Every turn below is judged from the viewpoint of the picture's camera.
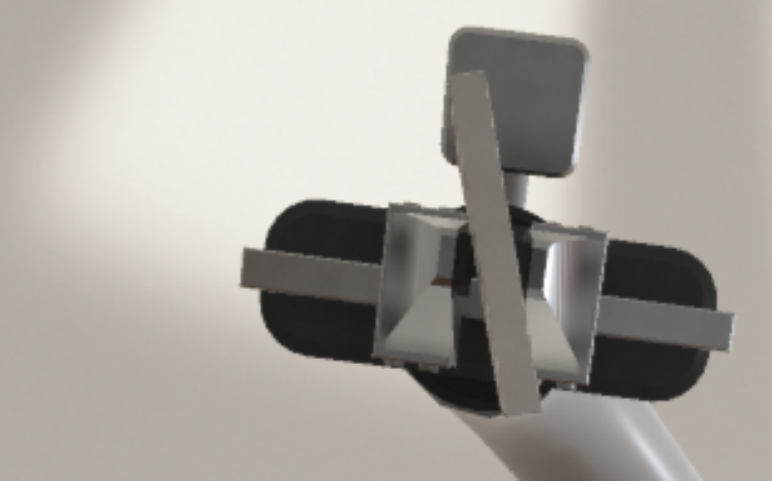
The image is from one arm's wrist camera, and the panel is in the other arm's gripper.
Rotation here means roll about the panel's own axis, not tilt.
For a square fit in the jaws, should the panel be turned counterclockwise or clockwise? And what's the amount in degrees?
clockwise, 17°
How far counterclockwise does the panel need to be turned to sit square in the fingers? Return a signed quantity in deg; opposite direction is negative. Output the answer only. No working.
-17
